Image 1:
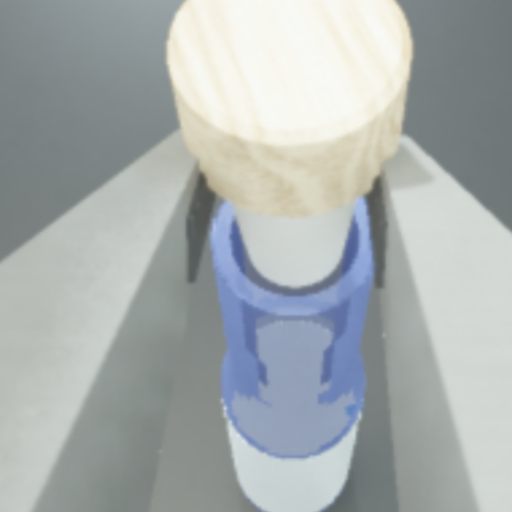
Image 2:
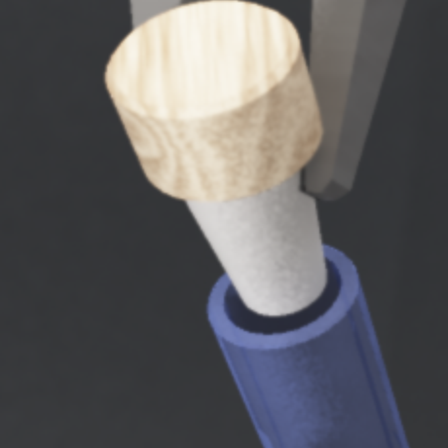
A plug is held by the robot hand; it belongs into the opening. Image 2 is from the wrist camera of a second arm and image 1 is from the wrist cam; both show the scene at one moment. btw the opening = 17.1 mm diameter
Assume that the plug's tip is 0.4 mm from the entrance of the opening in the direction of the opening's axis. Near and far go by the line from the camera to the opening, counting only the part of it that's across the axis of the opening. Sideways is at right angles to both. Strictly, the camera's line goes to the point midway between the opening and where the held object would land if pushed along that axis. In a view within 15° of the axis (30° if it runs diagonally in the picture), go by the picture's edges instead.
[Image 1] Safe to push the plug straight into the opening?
Not yet. Tilt the plug's tail end 2 degrees toward the camera, pivoting on its bottom. Shift the plug 1.2 mm away from the camera. Then push it straight in.
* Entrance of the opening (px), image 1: x=294, y=235
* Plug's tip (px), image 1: x=295, y=243
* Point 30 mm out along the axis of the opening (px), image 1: x=296, y=109
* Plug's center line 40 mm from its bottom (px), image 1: x=289, y=47
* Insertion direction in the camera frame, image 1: [-0.02, 0.53, 0.85]
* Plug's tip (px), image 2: x=284, y=283
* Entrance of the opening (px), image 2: x=282, y=291
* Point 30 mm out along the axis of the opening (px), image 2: x=223, y=127
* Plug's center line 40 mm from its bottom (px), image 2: x=204, y=61
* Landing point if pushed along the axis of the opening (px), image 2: x=284, y=285
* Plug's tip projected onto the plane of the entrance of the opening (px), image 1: x=295, y=244
